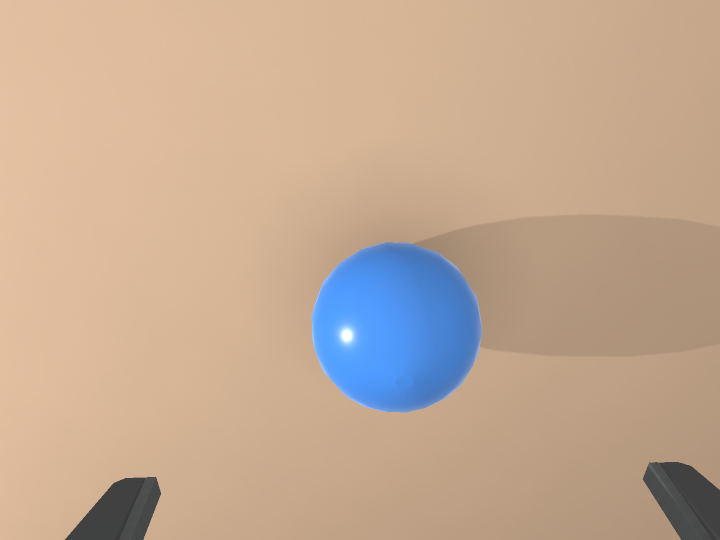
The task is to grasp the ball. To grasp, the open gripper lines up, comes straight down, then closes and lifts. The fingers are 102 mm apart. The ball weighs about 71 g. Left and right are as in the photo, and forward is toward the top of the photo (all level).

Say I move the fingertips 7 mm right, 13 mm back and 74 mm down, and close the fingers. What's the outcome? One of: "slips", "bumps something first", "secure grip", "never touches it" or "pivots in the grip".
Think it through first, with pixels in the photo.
Open fingertips: [256, 330] and [540, 323]
Their height above the table: 34 mm
Way in: clear.
The fingers overlap it by 27 mm from their tips.
Width at the pads: 59 mm
Once gripped, the pads press on it about 10° from head-on.
Weight: about 71 g
Center of mass: [395, 325], 2 mm horizontally from the middle of where it's gripped
The pads can hold that.
Answer: secure grip

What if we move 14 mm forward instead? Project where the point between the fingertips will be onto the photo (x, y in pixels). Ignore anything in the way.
[407, 426]

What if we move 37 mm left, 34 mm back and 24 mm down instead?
[260, 491]
